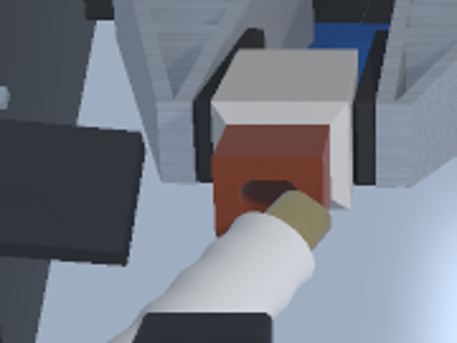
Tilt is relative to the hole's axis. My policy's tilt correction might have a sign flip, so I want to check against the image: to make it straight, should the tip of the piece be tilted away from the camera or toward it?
The tip should be tilted away from the camera.

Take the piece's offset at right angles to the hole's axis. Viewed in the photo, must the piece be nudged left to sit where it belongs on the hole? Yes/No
Yes

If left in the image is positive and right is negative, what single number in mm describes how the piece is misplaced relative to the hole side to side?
-3 mm

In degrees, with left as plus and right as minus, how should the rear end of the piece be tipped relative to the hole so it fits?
-15.3°

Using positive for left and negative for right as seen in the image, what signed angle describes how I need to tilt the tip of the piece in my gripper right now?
15.3°

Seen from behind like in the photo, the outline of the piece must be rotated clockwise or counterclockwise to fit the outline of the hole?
counterclockwise

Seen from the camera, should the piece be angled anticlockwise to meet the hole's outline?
Yes

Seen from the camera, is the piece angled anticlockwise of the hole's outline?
No
